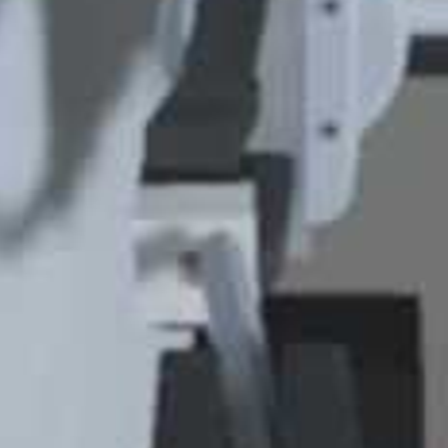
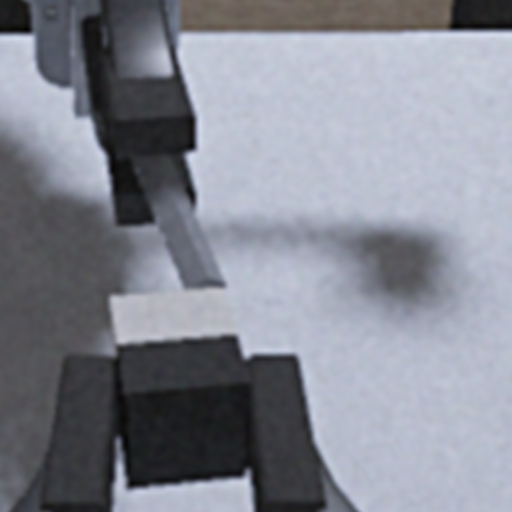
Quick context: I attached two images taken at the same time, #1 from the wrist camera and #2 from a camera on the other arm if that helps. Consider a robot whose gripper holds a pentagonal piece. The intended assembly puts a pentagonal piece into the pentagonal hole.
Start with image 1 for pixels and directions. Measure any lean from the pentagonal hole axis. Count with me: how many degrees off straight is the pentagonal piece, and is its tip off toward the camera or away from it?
8 degrees, toward the camera.

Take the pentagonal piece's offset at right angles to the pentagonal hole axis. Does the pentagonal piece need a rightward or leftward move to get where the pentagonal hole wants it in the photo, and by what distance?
Leftward, 3.5 mm

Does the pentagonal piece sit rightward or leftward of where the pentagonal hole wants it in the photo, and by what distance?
Rightward, 3.5 mm

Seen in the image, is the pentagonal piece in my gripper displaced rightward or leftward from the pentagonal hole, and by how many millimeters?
Rightward, 3.5 mm

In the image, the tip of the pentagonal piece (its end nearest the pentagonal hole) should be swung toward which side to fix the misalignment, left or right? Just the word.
right

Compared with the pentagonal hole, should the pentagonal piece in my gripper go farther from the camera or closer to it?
It should go farther from the camera.

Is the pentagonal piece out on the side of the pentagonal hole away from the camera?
No
